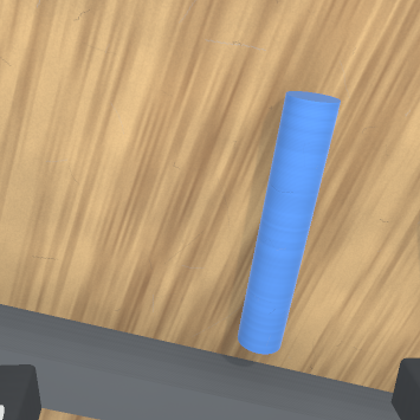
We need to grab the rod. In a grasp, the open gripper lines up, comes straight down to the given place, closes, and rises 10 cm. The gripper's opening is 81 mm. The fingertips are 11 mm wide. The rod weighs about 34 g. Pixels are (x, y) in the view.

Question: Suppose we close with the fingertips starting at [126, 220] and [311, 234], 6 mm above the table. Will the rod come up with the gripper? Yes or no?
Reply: Yes
